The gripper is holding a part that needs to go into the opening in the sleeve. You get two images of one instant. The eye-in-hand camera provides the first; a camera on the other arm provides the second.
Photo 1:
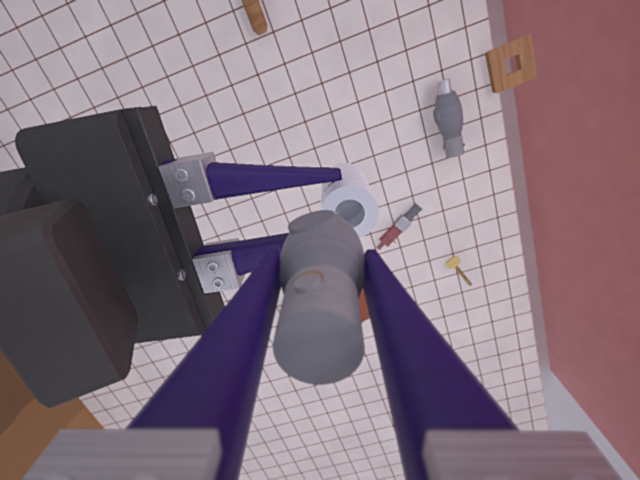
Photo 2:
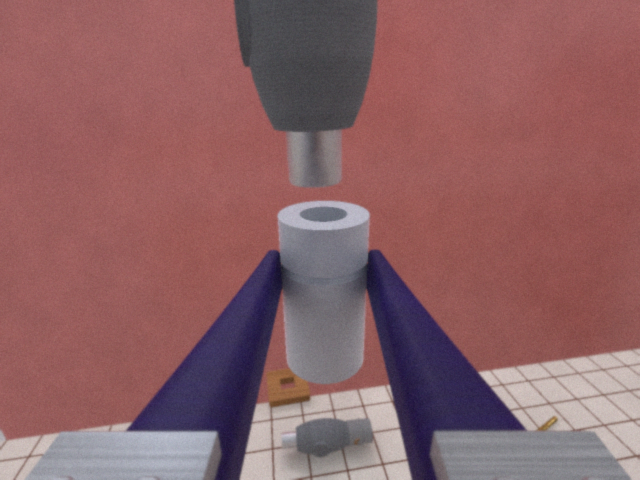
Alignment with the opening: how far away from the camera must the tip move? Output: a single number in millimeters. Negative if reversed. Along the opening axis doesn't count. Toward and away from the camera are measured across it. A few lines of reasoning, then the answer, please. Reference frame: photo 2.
Photo 2: tip at (315, 181), opening at (323, 213)
Photo 1: tip at (324, 223), opening at (349, 213)
Let g be the gap along the axis, d the offset away from photo 2's camera, and s the offset to the right in photo 2
s ≈ -1.7 mm
In photo 2 it looks 6.6 mm out along the axis: 0.95 g + 0.31 d = 6.6
In photo 1 it looks -9.4 mm across the axis (right is positive): 1.0 d - 0.03 s = -9.4
Solving: g = 10.0 mm, d = -9.5 mm
So: +9.5
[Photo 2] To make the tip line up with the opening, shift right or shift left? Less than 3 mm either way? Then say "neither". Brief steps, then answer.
Tip at (315, 181), opening at (323, 213)
Gap along the axis ≈ 10.1 mm
Pushed straight in, it lands at (316, 227)
Its miss has a component of 7.5 px left
Scale that way ≈ 4.42 px/mm
Offset = 7.5 / 4.42 = 1.7 mm
So: neither
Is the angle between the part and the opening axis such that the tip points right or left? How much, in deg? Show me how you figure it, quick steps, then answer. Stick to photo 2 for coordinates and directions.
Tip at (315, 181)
30 mm back along its center line: (308, 6)
If it were straight, that would be at (312, 6)
The difference has a component of 3.7 px left
At about 5.9 px/mm, that's 3.7 / 5.9 = 0.6 mm
Its back end leans asin(0.6 / 30) = 1° that way, so its tip points right
So: right, 1°
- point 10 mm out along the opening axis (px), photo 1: (351, 223)
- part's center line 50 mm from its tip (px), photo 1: (320, 301)
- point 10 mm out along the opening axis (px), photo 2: (323, 171)
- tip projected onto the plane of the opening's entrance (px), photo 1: (324, 214)
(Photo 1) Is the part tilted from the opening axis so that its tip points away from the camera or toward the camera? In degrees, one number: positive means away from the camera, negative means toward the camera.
+1
